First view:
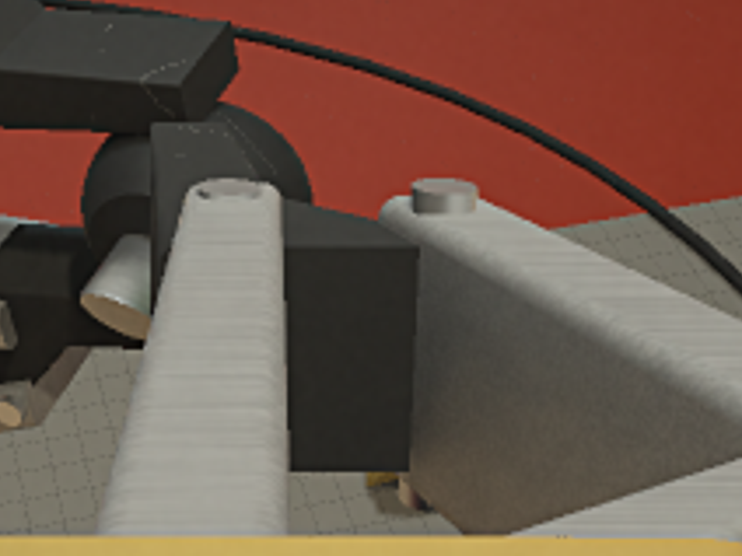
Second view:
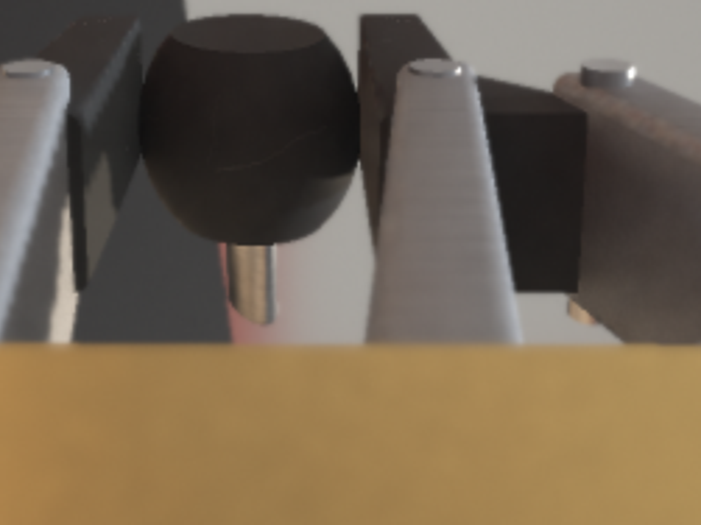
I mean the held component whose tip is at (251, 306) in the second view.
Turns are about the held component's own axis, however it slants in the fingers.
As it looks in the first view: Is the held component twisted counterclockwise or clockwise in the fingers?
clockwise
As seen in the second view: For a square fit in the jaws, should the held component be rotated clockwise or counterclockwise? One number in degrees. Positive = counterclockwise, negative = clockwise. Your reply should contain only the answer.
-24
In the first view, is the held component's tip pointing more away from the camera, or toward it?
toward
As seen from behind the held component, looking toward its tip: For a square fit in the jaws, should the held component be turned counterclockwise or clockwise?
clockwise
